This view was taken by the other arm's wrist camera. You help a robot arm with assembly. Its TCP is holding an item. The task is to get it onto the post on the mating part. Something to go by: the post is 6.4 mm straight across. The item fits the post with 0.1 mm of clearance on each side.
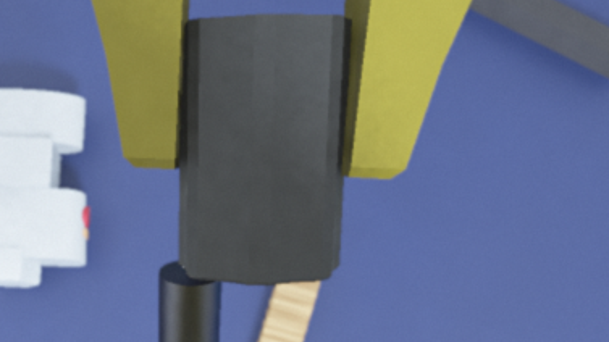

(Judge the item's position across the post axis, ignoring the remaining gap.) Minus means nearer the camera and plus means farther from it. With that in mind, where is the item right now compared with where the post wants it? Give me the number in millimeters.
-2.7 mm
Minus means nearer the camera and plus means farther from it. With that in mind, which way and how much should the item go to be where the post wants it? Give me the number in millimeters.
+2.7 mm
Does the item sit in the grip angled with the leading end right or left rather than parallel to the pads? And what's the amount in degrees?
Right, 3°
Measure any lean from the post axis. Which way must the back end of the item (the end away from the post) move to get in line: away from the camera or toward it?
Toward it
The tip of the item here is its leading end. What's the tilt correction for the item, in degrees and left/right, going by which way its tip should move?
2° left
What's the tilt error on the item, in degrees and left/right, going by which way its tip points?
2° right
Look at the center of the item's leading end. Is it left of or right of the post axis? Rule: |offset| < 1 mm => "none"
Right
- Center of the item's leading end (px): (257, 269)
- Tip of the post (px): (190, 272)
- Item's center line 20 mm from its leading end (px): (263, 50)
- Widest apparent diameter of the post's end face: 64 px
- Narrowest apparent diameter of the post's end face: 26 px
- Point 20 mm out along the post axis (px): (196, 68)
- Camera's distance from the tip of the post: 8.8 cm
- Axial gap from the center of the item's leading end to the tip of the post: 1.8 mm
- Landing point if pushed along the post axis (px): (256, 286)
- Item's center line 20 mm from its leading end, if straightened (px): (272, 54)
